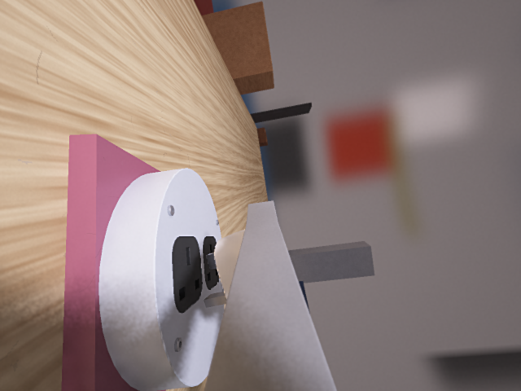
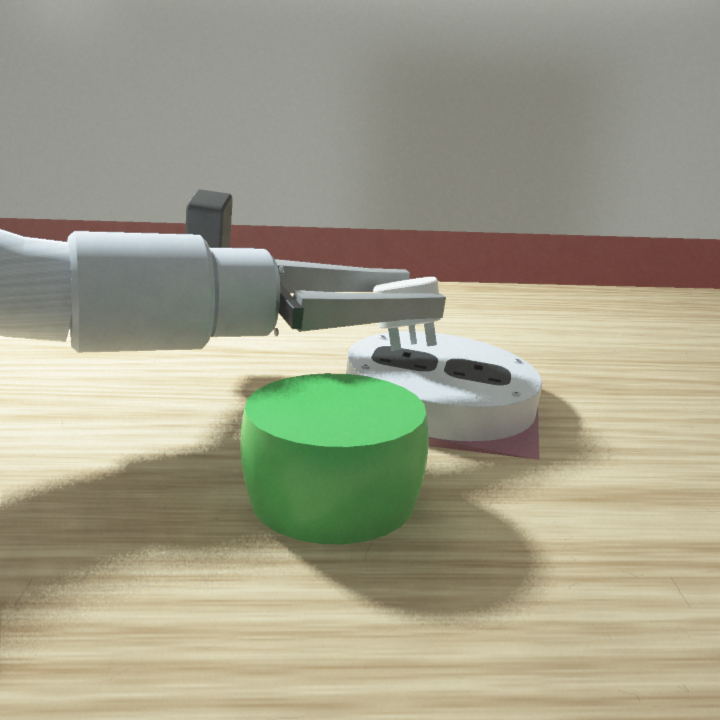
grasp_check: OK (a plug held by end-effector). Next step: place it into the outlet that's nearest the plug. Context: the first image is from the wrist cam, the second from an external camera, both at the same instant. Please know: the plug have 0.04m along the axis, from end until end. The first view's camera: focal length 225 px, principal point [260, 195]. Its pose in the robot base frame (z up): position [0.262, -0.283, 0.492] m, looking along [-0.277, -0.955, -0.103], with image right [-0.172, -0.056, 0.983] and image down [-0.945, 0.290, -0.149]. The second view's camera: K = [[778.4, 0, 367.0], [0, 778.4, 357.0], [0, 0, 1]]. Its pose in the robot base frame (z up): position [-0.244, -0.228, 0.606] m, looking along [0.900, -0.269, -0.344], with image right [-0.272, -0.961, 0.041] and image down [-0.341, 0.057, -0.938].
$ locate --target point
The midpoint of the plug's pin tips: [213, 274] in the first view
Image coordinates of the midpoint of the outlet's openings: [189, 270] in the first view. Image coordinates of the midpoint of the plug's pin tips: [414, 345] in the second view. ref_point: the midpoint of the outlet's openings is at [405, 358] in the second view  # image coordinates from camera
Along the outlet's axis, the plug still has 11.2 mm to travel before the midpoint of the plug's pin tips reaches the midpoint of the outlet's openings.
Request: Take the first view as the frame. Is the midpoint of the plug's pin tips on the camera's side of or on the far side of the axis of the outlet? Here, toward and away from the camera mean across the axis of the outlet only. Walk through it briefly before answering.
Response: The first view: leading end at [213, 274], outlet at [189, 270]
The second view: leading end at [414, 345], outlet at [405, 358]
Let g be the gap along the axis, d the offset away from the first view's camera, and s the offset downward in the first view
s ≈ 4.0 mm
In the first view it looks 12.4 mm out along the axis: 0.94 g + 0.35 d - 0.01 s = 12.4
In the second view it looks 4.4 mm across the axis (right is positive): 0.98 d - 0.21 s = 4.4
Solving: g = 11.2 mm, d = 5.3 mm
So: Far side
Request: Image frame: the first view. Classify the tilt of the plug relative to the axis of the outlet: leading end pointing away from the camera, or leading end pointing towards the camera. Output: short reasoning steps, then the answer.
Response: If it were straight, the plug would be seen about 75° from end-on
It's seen about 57° from end-on
Its tail end leans 75 - 57 = 18° towards the camera, so its leading end points away from the camera
So: Away
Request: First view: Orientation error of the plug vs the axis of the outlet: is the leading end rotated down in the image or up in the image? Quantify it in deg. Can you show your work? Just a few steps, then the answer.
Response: Leading end at [213, 274]
10 mm back along its center line: [228, 271]
If it were straight, that would be at [230, 272]
The difference has a component of 1.9 px up in the image
At about 1.91 px/mm, that's 1.9 / 1.91 = 1.0 mm
Its tail end leans asin(1.0 / 10) = 6° that way, so its leading end points down in the image
So: Down, 6 degrees
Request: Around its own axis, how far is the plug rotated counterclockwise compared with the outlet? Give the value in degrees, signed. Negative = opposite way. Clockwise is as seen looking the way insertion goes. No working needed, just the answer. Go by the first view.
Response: +8
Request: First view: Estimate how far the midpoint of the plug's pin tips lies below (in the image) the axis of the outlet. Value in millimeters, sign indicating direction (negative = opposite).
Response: +4.0
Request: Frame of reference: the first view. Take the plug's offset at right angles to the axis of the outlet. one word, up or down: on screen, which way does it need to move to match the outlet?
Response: up
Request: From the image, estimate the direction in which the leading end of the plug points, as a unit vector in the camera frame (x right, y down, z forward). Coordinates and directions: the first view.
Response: [-0.91, 0.31, 0.29]
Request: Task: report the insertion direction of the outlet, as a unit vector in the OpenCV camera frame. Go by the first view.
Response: [-0.99, 0.14, 0.03]
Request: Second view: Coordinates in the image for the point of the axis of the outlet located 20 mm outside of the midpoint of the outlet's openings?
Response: [409, 328]
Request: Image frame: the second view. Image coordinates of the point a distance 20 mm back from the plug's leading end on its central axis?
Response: [409, 314]
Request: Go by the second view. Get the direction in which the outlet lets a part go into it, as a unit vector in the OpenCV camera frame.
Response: [-0.12, 0.93, 0.36]
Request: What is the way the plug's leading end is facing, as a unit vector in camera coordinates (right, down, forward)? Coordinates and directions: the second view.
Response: [0.15, 0.97, 0.17]
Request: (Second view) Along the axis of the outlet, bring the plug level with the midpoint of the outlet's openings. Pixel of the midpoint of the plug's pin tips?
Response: [411, 362]
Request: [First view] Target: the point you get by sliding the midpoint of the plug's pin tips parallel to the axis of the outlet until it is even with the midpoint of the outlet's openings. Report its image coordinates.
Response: [193, 277]
